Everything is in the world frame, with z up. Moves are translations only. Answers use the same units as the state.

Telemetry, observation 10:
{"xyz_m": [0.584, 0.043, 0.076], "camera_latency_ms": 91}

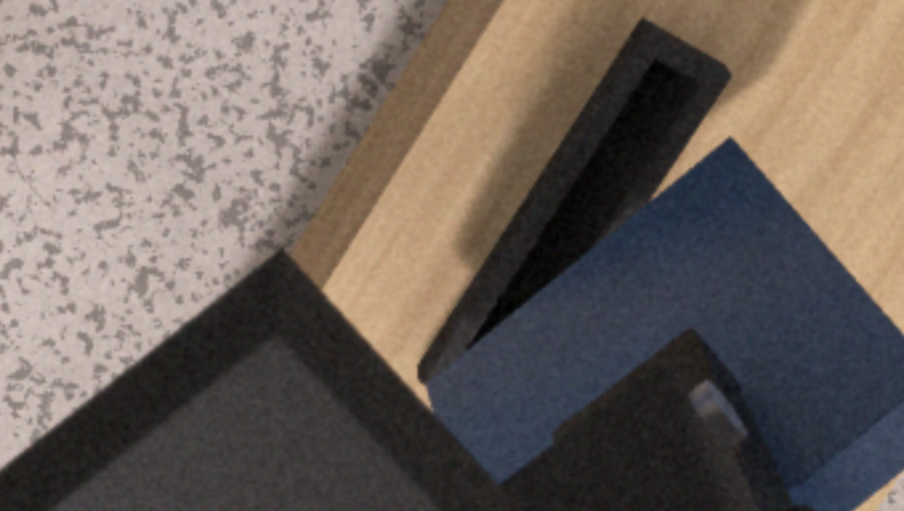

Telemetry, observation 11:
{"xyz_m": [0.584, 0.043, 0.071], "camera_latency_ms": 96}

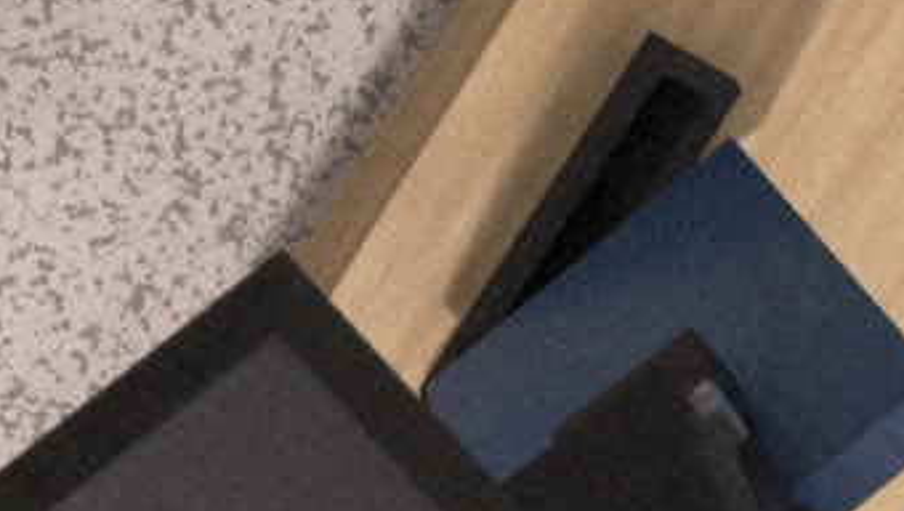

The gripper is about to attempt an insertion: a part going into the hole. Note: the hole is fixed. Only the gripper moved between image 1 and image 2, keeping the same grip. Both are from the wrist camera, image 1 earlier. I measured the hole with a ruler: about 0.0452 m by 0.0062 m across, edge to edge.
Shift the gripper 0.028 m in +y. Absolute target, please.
[0.584, 0.071, 0.071]

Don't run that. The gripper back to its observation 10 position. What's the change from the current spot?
[0.000, 0.000, 0.005]

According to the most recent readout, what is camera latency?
96 ms
